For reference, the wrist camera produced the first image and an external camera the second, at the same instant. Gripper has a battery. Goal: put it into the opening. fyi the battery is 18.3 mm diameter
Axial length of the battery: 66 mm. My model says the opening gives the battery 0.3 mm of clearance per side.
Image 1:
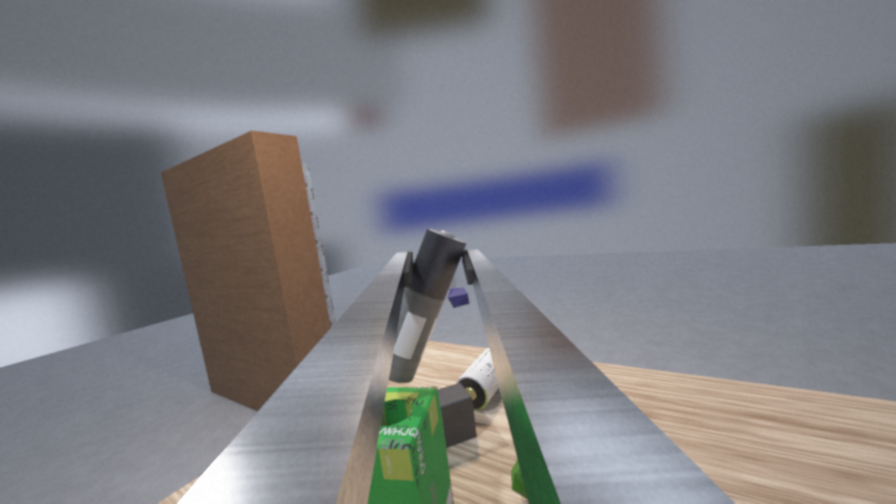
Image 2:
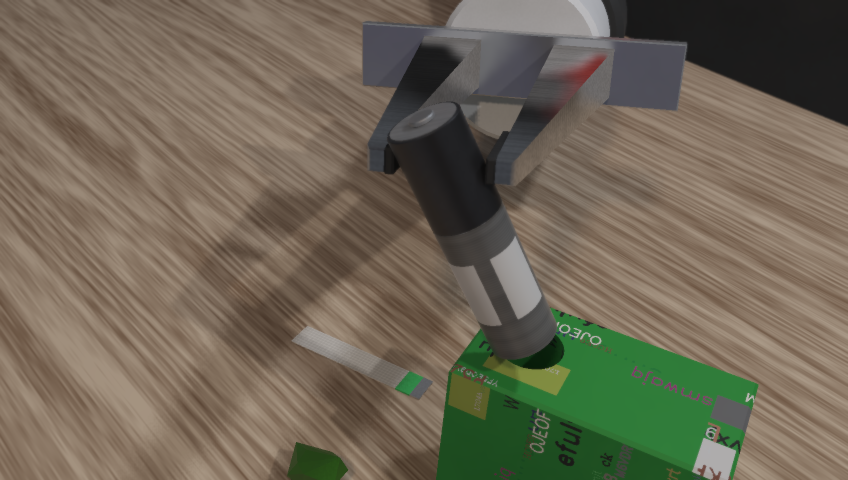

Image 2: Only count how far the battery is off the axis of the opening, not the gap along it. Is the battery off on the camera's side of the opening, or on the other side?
the camera's side
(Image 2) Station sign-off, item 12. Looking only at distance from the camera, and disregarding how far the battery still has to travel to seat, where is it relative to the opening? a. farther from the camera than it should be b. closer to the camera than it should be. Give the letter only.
b
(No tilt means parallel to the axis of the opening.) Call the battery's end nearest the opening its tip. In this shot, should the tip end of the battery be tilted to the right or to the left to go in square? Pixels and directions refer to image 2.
It should be tilted to the left.
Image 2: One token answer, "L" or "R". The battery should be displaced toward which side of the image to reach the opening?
R
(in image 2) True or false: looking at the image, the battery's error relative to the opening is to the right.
False
